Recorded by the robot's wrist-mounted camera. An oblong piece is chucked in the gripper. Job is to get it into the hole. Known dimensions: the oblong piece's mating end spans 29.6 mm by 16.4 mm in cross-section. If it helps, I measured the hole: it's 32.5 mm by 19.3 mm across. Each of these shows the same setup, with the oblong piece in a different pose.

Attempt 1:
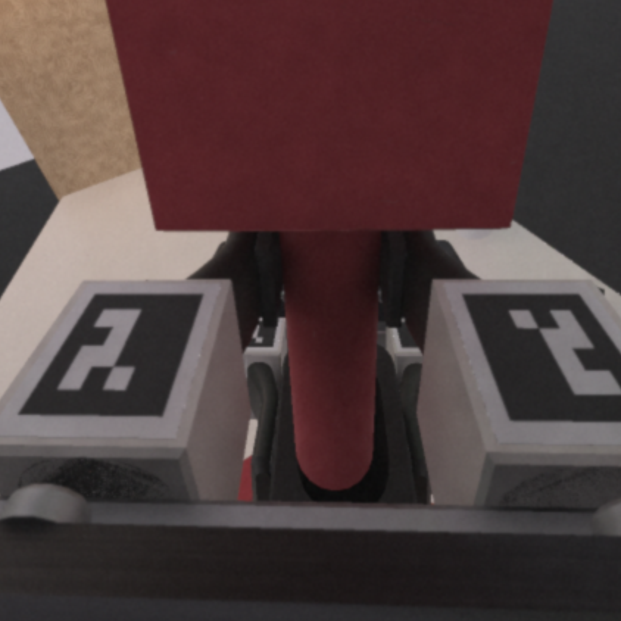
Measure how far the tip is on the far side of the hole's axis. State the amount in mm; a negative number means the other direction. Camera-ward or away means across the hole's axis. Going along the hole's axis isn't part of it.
2
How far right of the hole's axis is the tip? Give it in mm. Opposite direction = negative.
-2
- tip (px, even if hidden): x=333, y=410
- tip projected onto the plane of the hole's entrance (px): x=333, y=413

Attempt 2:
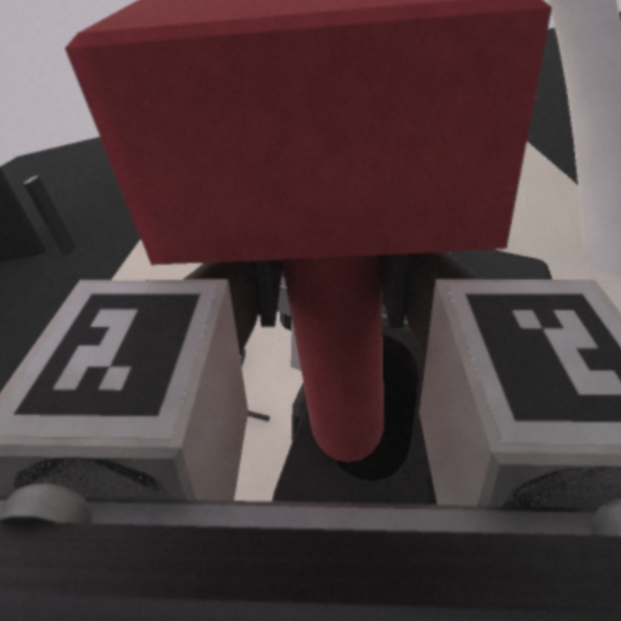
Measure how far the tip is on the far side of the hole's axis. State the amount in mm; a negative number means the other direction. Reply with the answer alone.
1
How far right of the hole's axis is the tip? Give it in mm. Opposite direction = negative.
-7
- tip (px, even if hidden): x=345, y=386
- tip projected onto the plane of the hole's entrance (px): x=345, y=389

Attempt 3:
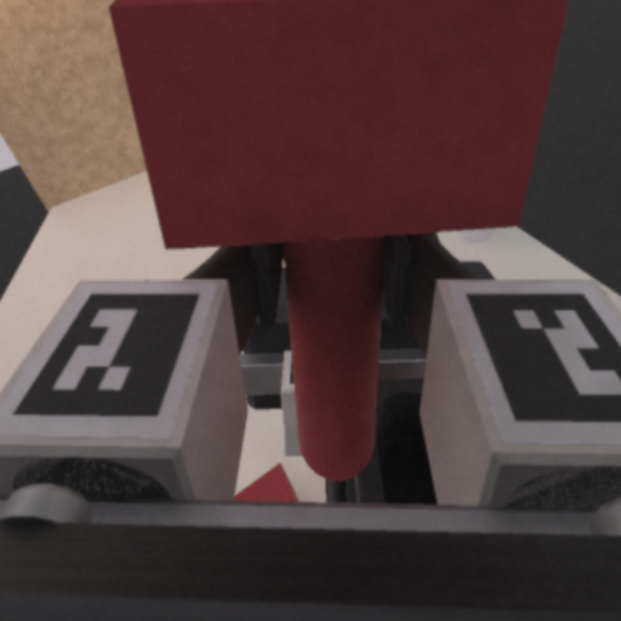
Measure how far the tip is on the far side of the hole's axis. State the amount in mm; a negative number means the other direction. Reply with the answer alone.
3
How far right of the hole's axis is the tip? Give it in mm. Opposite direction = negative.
-21
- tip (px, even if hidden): x=332, y=403
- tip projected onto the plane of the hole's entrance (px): x=333, y=431

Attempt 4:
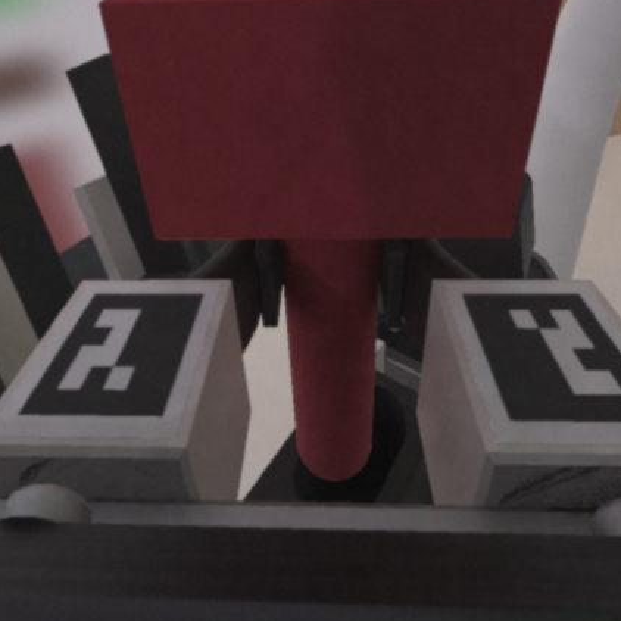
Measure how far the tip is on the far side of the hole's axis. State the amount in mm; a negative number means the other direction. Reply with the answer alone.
3
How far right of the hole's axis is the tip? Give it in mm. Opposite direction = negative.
-3
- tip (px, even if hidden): x=333, y=403
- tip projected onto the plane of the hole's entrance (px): x=339, y=436

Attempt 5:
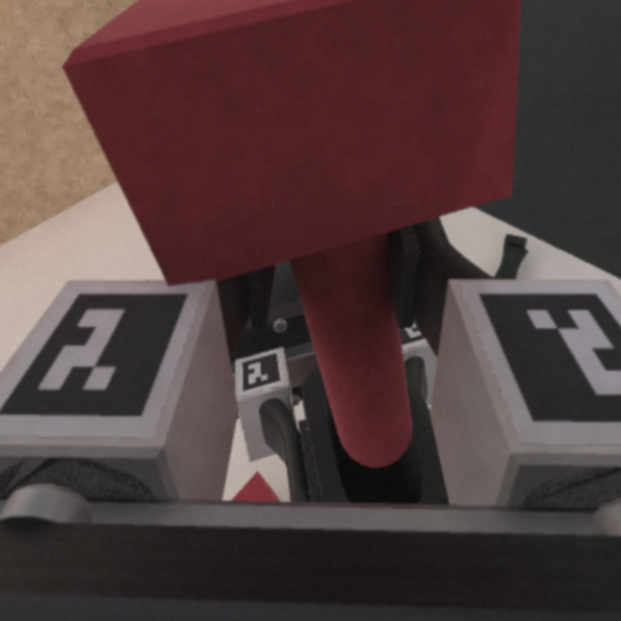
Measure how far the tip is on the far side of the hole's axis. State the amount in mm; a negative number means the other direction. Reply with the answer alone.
2
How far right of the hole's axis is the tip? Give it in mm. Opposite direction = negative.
-1
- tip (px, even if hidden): x=364, y=392
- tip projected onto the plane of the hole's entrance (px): x=367, y=424

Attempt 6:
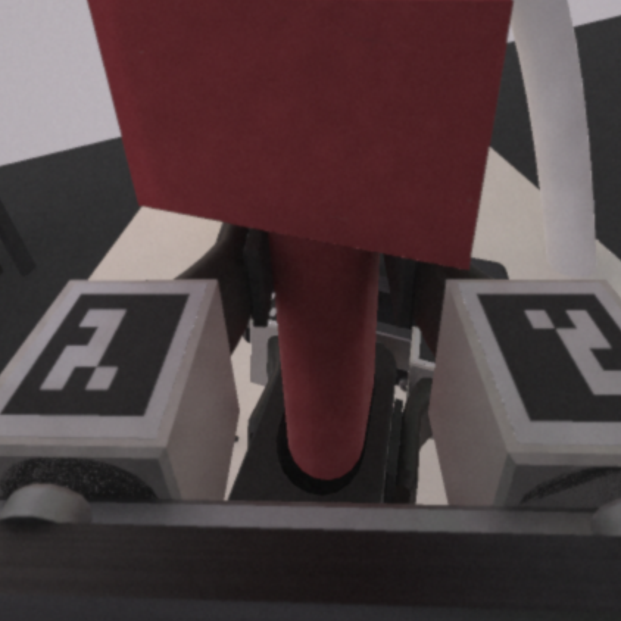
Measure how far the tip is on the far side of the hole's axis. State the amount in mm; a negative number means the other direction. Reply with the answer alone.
0
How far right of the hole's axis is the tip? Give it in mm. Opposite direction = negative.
1
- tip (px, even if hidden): x=333, y=403
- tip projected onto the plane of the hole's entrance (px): x=333, y=405

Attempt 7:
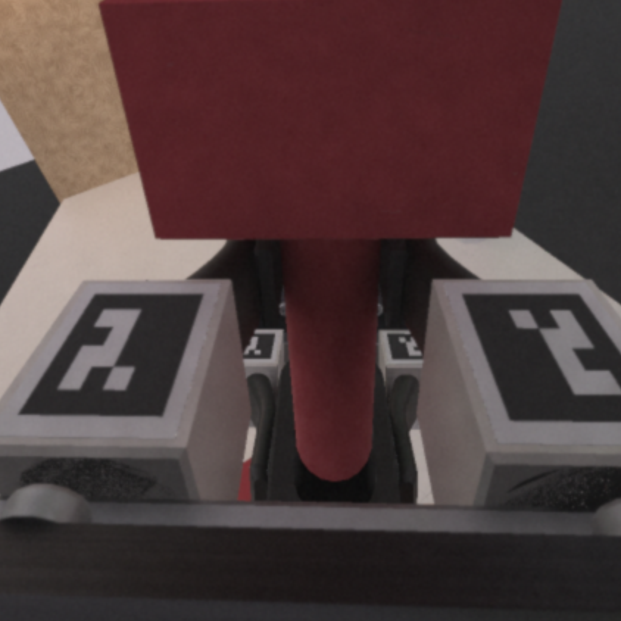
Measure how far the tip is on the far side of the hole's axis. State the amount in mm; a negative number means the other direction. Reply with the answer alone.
0
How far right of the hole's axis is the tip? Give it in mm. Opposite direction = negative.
0
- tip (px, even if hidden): x=333, y=403
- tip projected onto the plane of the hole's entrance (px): x=333, y=431

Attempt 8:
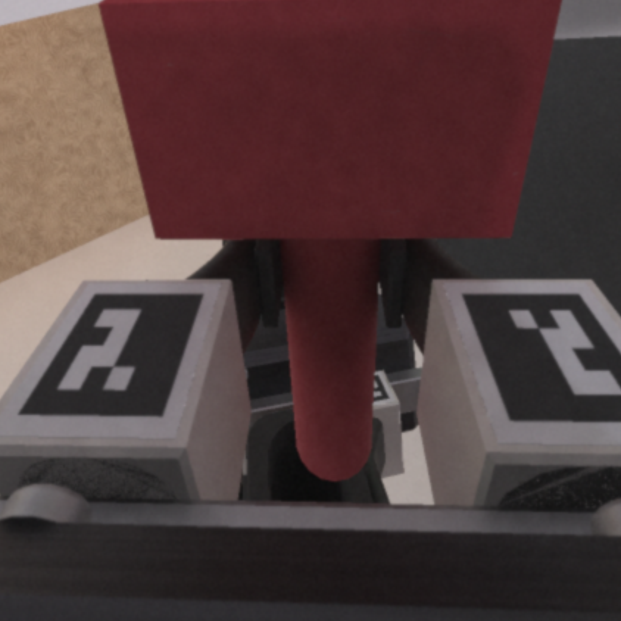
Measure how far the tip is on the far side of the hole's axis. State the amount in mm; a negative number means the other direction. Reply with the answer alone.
3
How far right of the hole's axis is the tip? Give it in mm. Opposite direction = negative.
7
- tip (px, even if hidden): x=333, y=403
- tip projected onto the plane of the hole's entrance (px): x=335, y=469
